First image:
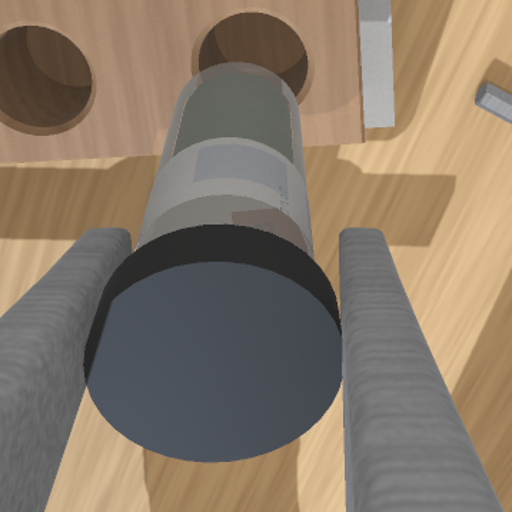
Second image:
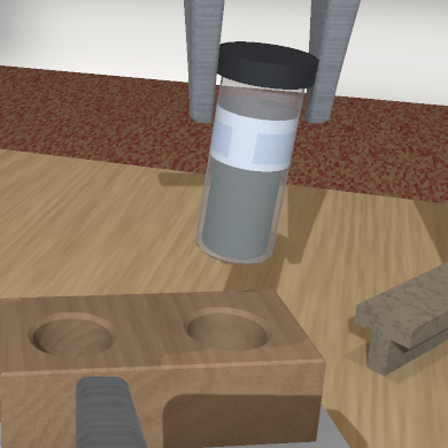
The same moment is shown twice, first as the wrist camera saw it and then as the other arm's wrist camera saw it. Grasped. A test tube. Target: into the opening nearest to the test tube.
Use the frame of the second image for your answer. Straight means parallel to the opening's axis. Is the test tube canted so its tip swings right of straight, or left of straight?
Left
